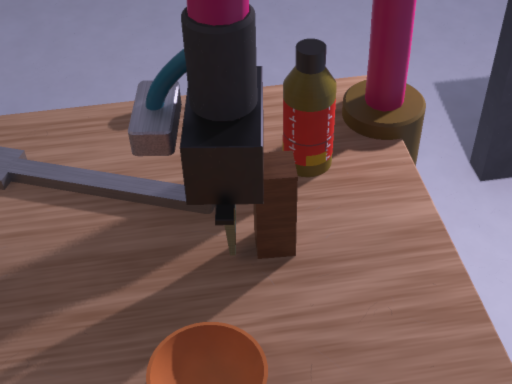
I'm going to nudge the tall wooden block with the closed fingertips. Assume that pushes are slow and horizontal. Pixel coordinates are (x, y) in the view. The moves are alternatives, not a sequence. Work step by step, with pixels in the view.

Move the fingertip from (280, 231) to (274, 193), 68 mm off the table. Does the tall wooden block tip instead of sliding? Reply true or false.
Center of mass: (274, 206)
The push is 68 mm up, and the edge of the base is 17 mm past the center of mass.
Tipping takes table friction over about 0.2, and most tables have more.
Answer: true

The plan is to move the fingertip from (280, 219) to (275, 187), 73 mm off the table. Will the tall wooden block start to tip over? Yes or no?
Center of mass: (274, 206)
The push is 73 mm up, and the edge of the base is 17 mm past the center of mass.
Tipping takes table friction over about 0.2, and most tables have more.
Answer: Yes
